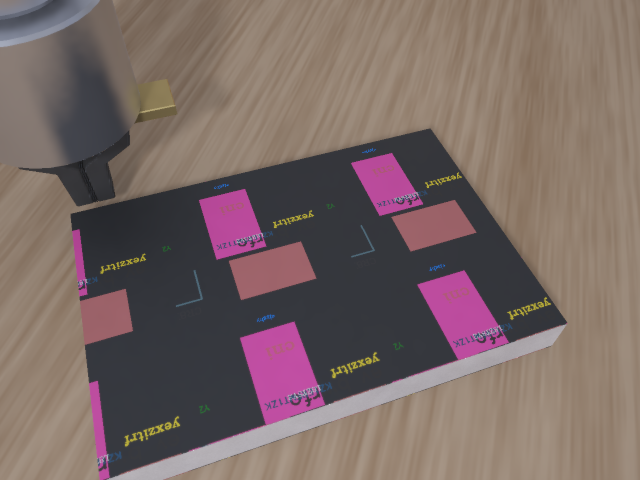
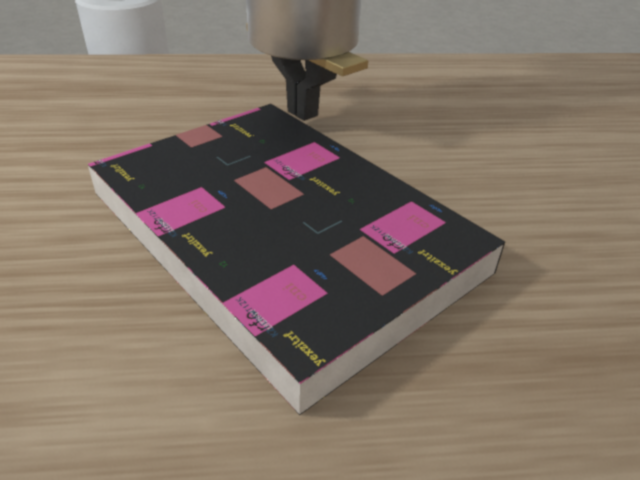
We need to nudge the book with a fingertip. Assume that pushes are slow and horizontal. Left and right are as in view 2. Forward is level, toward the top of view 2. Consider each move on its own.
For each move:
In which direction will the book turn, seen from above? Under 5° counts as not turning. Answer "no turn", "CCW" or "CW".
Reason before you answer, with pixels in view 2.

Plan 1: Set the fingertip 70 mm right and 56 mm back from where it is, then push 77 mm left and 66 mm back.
Center of mass: (281, 215)
Path: (404, 153) to (284, 210)
Looking along the push, its line passes 1 mm right of the center of mass.
That leaves almost no lever to turn it.
Answer: no turn

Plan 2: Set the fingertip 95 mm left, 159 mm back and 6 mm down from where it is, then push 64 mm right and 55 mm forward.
Center of mass: (281, 215)
Path: (114, 257) to (246, 200)
Looking along the push, its line passes 30 mm left of the center of mass.
Pushing on the left turns it clockwise.
Answer: CW

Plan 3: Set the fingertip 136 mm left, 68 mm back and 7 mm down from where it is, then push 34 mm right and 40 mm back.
Center of mass: (281, 215)
Path: (92, 165) to (127, 201)
Looking along the push, its line passes 59 mm right of the center of mass.
Pushing on the right turns it counterclockwise.
Answer: CCW
